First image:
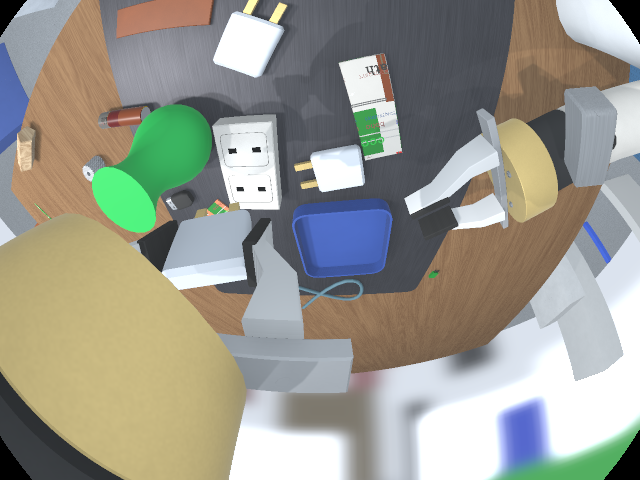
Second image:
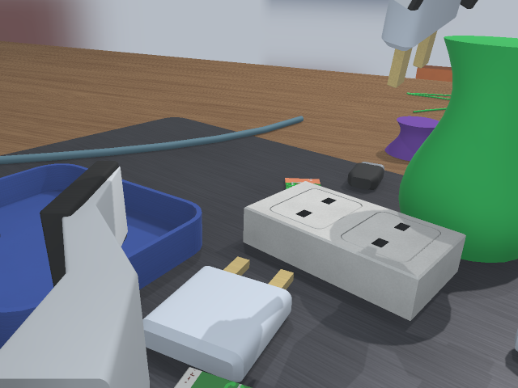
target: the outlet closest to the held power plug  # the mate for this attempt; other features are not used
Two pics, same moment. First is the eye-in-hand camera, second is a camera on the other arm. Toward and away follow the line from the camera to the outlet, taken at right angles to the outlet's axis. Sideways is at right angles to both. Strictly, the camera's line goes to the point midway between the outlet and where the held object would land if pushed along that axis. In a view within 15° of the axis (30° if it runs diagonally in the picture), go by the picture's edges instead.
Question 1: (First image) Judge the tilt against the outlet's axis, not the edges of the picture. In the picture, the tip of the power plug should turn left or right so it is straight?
right
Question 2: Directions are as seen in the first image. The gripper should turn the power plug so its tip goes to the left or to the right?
So the tip goes to the right.
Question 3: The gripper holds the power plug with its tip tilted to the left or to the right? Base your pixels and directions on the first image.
The tip is tilted to the left.
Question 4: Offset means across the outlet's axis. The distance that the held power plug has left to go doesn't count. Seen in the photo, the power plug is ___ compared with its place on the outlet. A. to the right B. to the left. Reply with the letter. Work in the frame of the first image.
A
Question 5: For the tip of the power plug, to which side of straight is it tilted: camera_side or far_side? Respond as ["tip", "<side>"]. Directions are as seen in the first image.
["tip", "far_side"]
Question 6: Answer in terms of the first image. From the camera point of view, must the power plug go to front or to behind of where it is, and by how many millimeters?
To front, 3.4 mm
